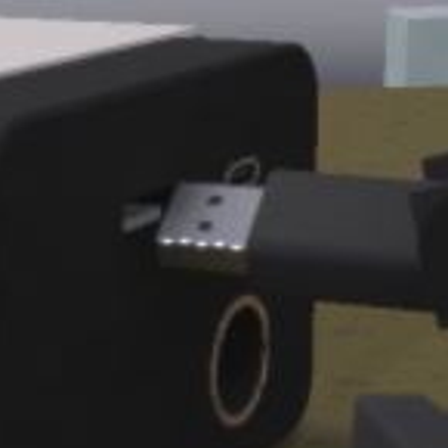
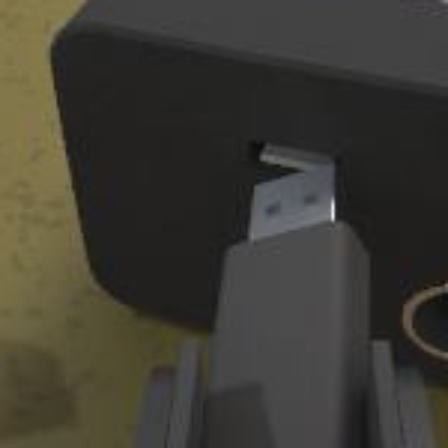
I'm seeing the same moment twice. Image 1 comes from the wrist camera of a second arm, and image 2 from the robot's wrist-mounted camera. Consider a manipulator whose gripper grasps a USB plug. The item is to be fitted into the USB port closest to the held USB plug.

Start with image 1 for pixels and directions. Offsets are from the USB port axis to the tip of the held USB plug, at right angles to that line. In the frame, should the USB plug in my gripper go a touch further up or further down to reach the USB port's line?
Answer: up
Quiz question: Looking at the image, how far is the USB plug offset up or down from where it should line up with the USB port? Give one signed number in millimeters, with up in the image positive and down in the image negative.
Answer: -1.0 mm
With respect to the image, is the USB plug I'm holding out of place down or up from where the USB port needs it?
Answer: down
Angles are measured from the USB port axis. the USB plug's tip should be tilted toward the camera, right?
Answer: no
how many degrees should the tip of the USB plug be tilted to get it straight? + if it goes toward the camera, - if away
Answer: -13°
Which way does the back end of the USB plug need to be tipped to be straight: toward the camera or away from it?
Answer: The back end needs to be tipped toward the camera.
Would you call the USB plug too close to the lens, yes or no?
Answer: No
